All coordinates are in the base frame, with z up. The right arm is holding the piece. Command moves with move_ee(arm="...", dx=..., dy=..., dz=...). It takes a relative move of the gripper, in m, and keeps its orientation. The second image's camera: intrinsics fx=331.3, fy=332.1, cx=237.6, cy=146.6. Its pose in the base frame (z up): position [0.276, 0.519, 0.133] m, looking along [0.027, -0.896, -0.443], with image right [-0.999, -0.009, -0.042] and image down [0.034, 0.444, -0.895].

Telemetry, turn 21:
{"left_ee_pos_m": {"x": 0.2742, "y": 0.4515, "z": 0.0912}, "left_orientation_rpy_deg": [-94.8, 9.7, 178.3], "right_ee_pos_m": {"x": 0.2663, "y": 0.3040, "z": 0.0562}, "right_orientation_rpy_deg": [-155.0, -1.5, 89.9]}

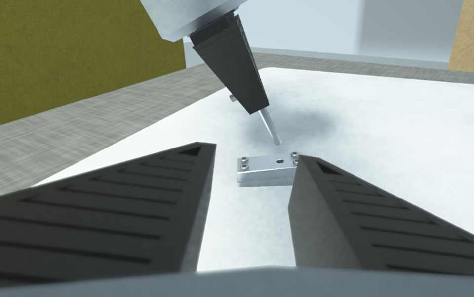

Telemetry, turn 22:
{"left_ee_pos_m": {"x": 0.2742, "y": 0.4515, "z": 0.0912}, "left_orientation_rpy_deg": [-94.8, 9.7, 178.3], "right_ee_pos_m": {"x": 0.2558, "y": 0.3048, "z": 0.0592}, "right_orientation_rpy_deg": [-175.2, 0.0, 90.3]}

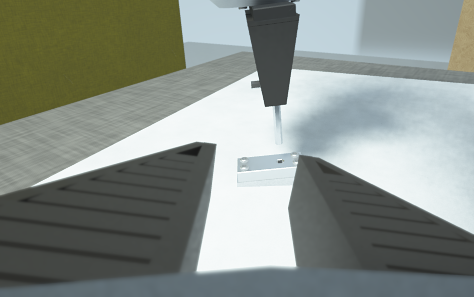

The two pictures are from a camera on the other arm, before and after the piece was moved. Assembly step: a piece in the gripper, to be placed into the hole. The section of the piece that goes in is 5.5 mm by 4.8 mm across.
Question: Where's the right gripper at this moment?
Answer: {"x": 0.2558, "y": 0.3048, "z": 0.0592}
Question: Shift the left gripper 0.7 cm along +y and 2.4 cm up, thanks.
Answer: move_ee(arm="left", dx=0.0000, dy=0.0070, dz=0.0240)
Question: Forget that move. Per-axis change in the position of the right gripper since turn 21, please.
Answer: {"x": -0.0105, "y": 0.0008, "z": 0.0030}
